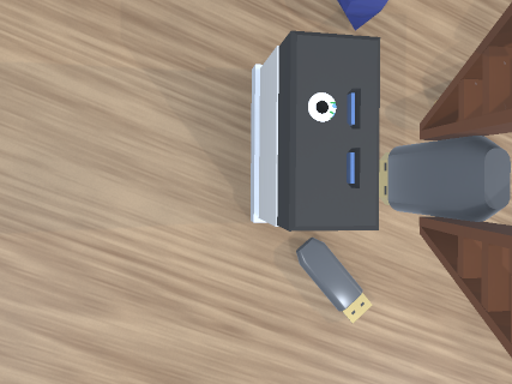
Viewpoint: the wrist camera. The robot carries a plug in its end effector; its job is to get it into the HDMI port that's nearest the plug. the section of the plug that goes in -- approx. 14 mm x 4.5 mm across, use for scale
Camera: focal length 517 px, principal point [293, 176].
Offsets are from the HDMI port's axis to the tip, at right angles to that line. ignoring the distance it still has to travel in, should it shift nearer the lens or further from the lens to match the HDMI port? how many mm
further from the lens, 6.3 mm
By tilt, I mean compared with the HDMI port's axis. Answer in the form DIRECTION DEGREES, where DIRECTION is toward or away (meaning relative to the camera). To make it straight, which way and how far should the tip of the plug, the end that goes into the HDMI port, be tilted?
away 2
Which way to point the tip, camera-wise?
Away from the camera.
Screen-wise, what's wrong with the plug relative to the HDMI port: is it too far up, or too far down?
It's too far down on the screen.
